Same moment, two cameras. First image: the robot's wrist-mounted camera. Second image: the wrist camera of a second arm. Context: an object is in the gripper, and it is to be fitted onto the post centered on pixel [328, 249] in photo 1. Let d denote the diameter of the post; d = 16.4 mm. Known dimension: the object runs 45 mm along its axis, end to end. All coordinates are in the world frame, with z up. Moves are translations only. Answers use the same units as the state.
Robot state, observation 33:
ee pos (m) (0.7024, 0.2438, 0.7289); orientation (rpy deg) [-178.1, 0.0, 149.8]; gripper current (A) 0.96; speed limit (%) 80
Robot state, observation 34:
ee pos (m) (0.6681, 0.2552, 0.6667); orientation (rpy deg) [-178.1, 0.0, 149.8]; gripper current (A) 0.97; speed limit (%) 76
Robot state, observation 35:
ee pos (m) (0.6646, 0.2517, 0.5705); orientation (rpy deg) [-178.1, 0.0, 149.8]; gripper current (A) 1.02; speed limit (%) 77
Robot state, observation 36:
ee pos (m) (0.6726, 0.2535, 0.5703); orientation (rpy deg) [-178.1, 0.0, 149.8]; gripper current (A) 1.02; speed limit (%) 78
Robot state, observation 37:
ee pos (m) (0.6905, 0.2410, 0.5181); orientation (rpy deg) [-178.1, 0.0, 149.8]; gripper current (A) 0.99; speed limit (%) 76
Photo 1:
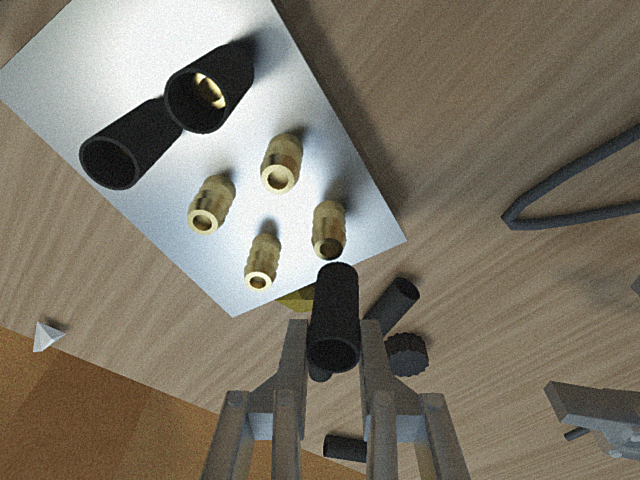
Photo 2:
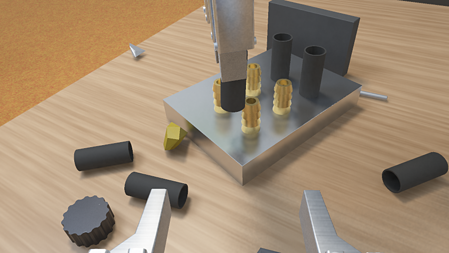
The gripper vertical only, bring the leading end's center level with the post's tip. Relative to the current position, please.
(0.0000, 0.0000, -0.0009)
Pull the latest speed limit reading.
76%
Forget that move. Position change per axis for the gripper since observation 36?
(0.0179, -0.0125, -0.0522)
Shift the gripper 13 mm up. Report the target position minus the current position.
(0.0000, 0.0000, 0.0130)
